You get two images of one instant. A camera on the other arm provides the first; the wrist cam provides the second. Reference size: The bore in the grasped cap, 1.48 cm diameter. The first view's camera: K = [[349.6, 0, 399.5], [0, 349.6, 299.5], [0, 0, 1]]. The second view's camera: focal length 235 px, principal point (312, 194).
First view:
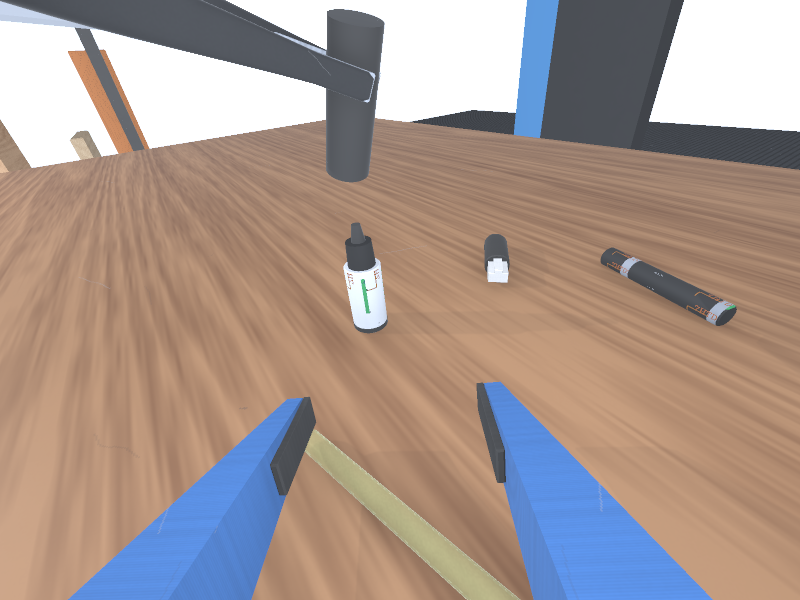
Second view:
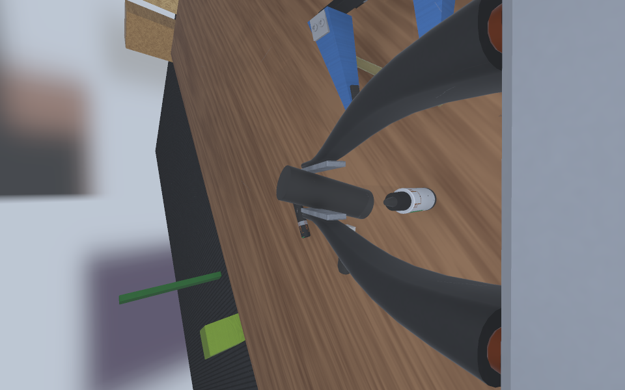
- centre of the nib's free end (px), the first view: (355, 224)
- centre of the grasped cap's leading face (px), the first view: (347, 170)
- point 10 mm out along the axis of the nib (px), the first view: (352, 203)
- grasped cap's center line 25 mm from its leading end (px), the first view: (350, 109)
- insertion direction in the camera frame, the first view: [0.08, 0.82, 0.56]
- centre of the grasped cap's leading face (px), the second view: (363, 204)
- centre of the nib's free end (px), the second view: (386, 202)
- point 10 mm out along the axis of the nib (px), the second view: (377, 203)
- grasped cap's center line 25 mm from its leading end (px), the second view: (328, 195)
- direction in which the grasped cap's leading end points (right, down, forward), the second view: [0.87, 0.23, 0.44]
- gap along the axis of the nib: 24.3 mm
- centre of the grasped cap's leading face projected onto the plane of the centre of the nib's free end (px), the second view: (385, 202)
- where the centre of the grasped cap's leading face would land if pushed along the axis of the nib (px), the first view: (355, 224)
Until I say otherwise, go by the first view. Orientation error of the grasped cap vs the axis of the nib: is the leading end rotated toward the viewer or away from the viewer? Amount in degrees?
away, 17°
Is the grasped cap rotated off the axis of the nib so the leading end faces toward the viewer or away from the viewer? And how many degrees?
away, 17°
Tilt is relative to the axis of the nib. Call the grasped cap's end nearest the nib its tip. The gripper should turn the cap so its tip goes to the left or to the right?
So the tip goes to the right.
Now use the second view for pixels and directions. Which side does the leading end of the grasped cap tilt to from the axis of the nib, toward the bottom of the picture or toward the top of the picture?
down
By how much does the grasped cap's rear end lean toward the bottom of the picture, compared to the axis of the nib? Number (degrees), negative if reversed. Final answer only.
-16
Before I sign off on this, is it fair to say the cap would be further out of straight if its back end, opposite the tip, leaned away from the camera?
Yes
